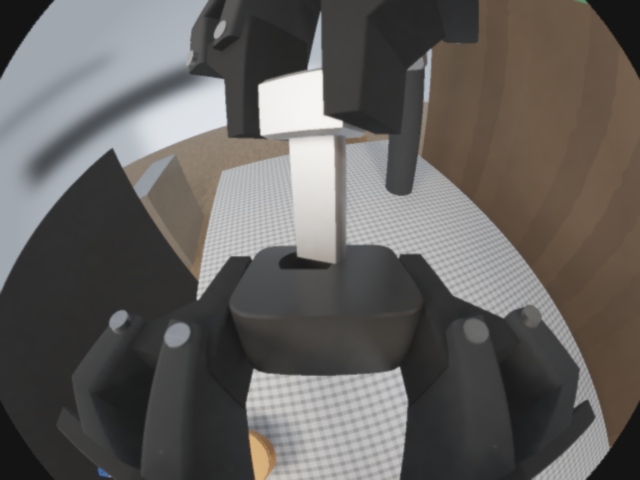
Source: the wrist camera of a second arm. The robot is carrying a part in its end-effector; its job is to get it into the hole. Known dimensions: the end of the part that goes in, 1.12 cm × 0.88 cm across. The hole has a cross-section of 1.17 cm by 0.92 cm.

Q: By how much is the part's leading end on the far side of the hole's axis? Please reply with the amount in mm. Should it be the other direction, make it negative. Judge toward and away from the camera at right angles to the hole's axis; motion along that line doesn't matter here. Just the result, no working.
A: +3.2
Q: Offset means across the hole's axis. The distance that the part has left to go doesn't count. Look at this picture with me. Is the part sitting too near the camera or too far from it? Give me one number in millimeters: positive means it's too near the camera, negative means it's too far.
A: -3.2 mm
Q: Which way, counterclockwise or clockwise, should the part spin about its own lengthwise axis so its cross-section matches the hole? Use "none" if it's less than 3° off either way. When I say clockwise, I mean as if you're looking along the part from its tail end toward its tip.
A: counterclockwise
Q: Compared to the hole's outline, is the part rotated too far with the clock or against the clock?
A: with
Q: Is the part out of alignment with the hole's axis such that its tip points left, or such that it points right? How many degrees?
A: right, 1.0°
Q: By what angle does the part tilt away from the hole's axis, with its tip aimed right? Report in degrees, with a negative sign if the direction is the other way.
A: +1.0
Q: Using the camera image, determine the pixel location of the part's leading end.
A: x=321, y=253
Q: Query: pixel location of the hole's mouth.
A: x=305, y=261
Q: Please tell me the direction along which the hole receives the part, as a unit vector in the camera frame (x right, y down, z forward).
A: [0.02, 0.93, 0.38]
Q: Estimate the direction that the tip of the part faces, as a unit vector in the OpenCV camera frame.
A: [0.04, 0.92, 0.40]
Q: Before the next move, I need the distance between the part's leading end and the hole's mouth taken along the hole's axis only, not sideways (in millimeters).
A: 0.3 mm
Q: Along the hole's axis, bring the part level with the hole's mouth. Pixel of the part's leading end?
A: x=321, y=254
